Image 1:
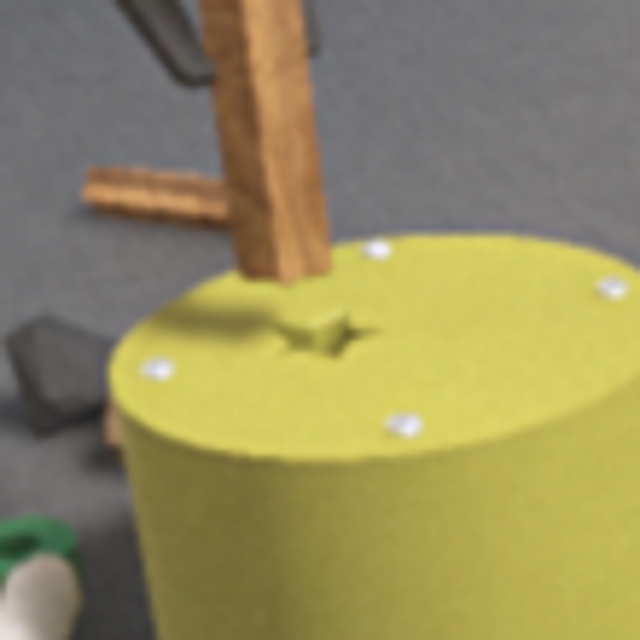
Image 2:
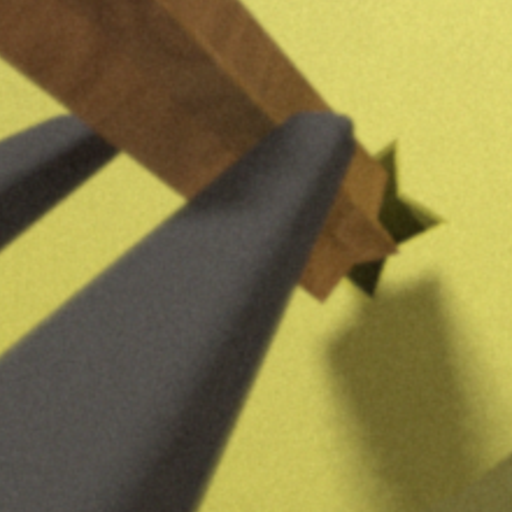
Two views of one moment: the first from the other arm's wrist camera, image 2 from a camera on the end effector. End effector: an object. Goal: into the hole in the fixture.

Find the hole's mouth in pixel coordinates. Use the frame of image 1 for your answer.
[320, 335]

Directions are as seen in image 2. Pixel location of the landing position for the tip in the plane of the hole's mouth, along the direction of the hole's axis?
[365, 259]

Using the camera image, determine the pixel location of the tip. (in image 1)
[287, 275]

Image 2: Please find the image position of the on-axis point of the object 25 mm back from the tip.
[259, 159]

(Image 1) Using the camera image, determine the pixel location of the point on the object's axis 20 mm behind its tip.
[272, 162]

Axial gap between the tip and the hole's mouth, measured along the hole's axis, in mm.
10 mm

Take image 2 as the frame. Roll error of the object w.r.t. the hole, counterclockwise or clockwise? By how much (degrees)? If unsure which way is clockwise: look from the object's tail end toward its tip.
18 deg clockwise

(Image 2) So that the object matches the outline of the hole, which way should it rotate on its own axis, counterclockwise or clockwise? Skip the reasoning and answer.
Counterclockwise

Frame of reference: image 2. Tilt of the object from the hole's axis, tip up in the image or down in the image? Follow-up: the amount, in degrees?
0 deg

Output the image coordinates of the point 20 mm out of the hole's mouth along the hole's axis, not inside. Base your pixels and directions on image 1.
[305, 224]

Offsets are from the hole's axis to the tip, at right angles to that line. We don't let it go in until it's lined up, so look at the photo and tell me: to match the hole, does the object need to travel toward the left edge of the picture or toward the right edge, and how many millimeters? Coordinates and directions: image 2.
Toward the left edge, 2 mm

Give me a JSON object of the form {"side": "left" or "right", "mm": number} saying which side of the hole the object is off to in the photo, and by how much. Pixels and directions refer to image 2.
{"side": "right", "mm": 2}

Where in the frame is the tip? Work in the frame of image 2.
[338, 234]

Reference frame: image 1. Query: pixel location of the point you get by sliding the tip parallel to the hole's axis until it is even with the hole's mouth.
[295, 332]

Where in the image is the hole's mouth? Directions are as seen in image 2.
[355, 222]

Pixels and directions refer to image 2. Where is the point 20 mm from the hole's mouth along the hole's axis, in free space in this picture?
[300, 167]

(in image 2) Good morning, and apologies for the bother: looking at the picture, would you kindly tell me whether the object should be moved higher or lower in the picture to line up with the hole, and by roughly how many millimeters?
Higher, by 5 mm

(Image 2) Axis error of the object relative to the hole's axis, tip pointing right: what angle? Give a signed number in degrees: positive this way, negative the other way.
0

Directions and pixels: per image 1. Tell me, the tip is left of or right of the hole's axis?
Left
